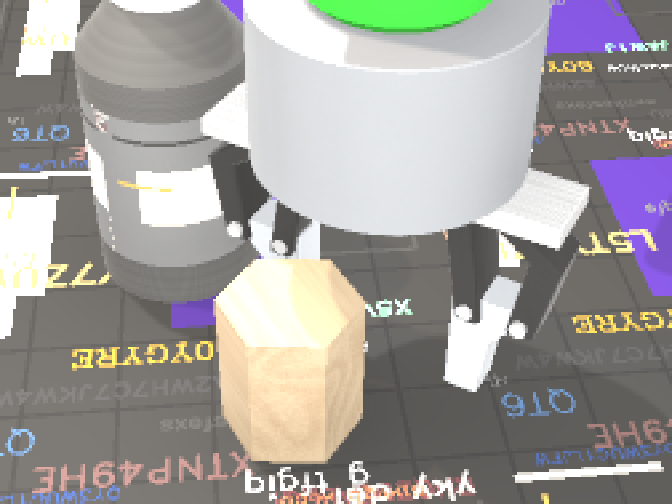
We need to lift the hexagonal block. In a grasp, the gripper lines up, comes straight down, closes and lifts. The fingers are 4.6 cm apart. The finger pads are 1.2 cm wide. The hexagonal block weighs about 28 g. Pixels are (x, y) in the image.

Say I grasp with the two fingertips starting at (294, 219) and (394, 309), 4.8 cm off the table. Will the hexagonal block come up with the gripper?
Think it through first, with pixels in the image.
Way in: clear.
Between the pads: nothing. They close 0.3 cm short of it.
Answer: No
